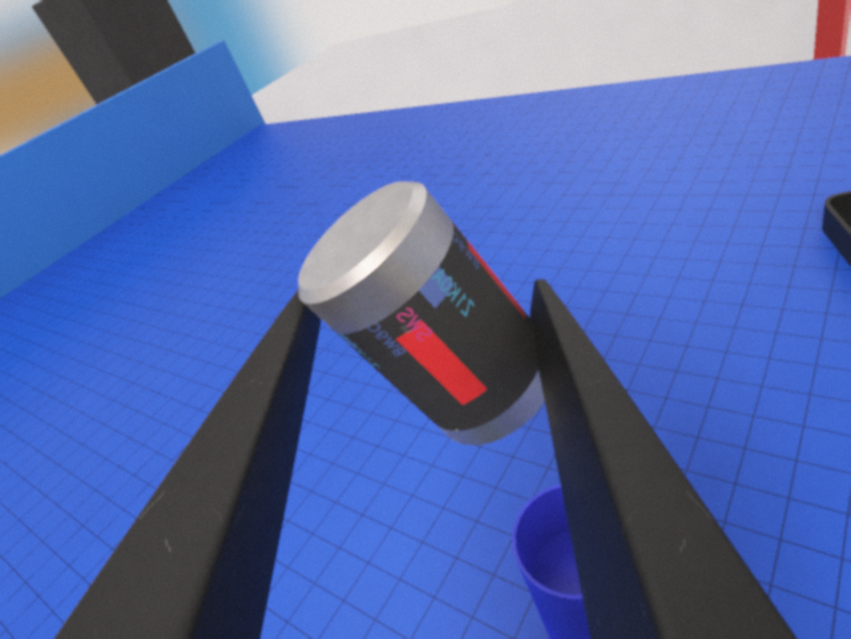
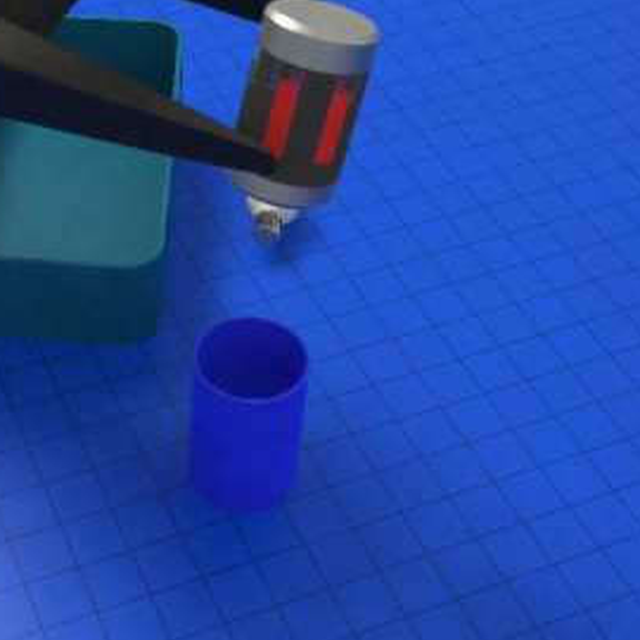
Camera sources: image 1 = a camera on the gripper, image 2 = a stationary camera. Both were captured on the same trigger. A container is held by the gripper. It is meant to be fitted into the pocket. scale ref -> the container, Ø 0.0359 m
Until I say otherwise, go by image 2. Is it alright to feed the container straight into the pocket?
No. Swing the container's top 9° to the left and 17° nearer to the camera, pivoting on its leading end. Move the container 3.5 mm to the left and 6.5 mm nearer to the camera. Then slide it straight in.
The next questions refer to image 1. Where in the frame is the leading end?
(499, 389)
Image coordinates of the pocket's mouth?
(573, 536)
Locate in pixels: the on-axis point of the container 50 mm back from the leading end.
(376, 258)
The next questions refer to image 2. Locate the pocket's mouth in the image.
(251, 358)
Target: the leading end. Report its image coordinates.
(278, 186)
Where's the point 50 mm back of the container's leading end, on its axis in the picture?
(318, 39)
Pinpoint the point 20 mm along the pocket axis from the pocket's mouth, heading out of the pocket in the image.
(255, 318)
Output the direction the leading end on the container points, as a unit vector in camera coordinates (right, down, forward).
[-0.20, 0.86, 0.47]
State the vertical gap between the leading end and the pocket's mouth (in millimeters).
74.7 mm
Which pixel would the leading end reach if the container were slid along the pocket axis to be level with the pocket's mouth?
(262, 345)
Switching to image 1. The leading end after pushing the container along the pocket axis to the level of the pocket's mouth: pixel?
(551, 539)
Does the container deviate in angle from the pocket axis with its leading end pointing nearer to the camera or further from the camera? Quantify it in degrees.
Nearer, 2°
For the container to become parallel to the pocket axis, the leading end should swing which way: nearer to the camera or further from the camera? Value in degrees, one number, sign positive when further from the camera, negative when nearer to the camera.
+2
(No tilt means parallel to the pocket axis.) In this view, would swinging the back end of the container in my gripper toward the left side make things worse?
Yes
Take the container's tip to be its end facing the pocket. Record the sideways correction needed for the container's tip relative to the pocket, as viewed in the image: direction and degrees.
Left, 19°
